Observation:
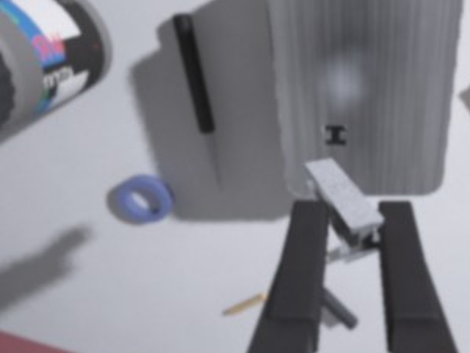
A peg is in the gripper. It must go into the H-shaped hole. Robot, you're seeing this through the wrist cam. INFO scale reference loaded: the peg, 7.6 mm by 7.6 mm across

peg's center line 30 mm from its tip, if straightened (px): x=307, y=242
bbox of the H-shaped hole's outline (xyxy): [323, 125, 346, 146]
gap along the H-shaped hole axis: 35.4 mm
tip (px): x=318, y=172
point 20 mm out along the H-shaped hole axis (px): x=332, y=161
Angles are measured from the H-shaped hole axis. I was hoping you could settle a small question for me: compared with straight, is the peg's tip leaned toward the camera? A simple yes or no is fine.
No
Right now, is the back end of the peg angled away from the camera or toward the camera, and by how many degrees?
Toward the camera, 5 degrees
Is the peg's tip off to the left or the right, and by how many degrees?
The left, 22°
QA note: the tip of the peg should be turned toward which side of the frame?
Right
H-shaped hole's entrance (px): x=335, y=136
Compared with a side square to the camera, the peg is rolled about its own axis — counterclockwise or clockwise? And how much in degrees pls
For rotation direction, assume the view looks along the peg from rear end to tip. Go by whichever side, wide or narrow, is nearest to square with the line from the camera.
clockwise, 30 degrees
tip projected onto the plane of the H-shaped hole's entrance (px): x=326, y=124
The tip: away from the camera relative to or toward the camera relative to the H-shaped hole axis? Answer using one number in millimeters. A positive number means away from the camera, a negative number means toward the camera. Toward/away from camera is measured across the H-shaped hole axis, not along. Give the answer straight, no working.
-3.8
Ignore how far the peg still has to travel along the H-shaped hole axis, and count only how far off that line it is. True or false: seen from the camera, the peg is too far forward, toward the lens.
True
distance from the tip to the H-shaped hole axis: 5.3 mm
